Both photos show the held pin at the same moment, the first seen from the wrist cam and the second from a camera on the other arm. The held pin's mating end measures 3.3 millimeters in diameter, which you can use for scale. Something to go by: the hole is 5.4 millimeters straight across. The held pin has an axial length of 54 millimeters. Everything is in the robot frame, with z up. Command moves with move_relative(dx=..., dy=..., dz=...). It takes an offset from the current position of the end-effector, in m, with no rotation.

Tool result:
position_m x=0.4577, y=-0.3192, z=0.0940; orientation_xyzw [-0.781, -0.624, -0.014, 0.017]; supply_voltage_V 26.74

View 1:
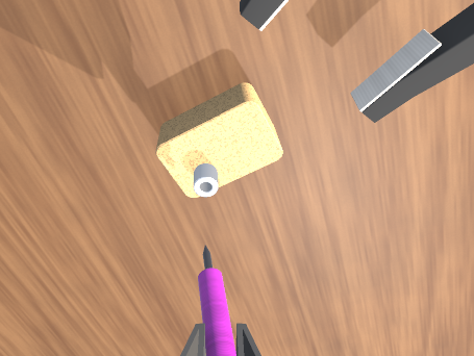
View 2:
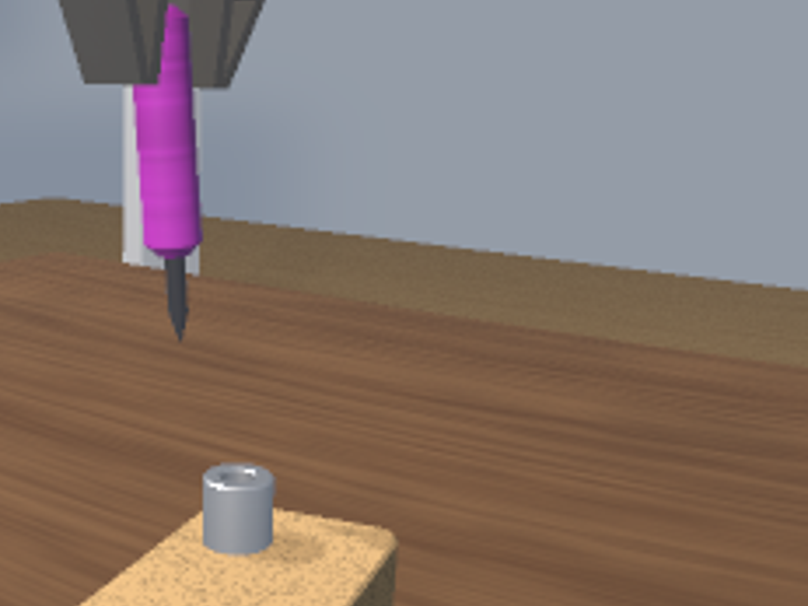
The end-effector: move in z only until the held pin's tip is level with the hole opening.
move_relative(dx=0.0000, dy=0.0000, dz=-0.0179)

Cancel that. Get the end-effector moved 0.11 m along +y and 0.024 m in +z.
move_relative(dx=0.0000, dy=0.1100, dz=0.0240)
